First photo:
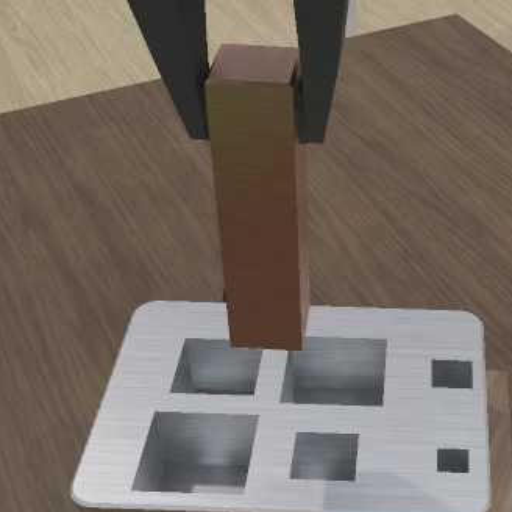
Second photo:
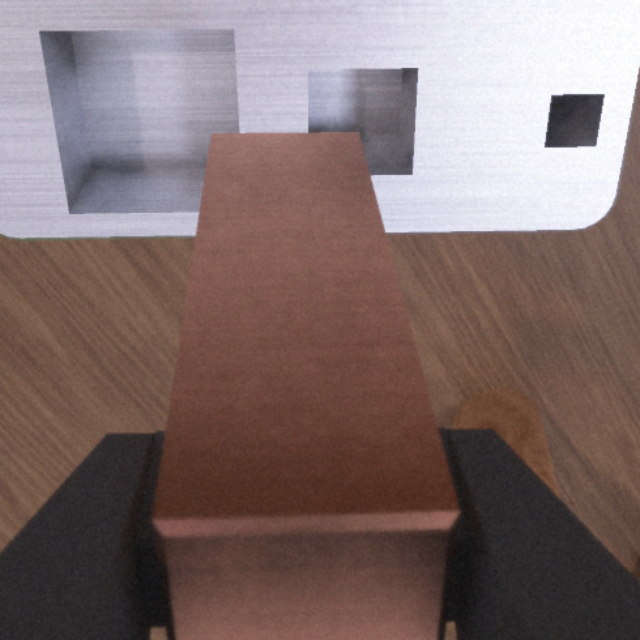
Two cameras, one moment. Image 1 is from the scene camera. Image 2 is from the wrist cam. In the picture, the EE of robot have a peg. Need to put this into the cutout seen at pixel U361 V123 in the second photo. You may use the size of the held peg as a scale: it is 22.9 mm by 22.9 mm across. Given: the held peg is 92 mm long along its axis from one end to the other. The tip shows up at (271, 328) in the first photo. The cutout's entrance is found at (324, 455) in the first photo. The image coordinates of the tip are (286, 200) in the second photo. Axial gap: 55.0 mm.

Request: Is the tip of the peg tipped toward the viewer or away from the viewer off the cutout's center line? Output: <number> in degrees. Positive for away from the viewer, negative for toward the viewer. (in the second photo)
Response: 0.0
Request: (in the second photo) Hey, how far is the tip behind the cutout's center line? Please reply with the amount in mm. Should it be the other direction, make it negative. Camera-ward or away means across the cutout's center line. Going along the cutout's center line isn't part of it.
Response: -6.5
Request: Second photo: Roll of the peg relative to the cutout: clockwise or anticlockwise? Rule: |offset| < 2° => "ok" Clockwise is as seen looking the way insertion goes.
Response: ok
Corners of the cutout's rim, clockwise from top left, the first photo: (296, 431), (359, 433), (354, 481), (289, 478)
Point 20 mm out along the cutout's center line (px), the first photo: (322, 416)
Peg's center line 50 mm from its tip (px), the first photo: (263, 196)
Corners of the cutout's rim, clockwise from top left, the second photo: (307, 69), (418, 68), (412, 174), (308, 176)
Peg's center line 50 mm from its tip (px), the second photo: (294, 361)
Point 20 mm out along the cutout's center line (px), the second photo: (368, 155)
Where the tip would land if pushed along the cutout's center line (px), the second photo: (286, 101)
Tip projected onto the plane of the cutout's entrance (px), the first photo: (282, 444)
